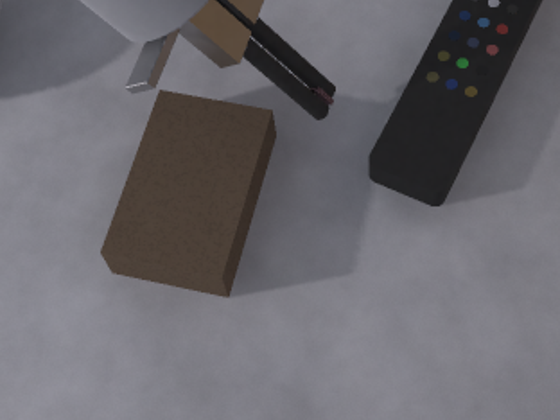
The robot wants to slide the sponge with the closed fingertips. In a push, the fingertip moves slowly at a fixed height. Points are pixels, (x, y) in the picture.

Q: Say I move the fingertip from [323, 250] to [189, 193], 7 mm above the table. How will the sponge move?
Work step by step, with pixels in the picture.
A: In the picture, it goes mostly left.
The center of mass is at [193, 190]. Projected to the push's height, it's at [195, 196].
The push's line passes through the center of mass.
Pushing left, through the center of mass, slides it with almost no turn.
Answer: It slides along with almost no turn.
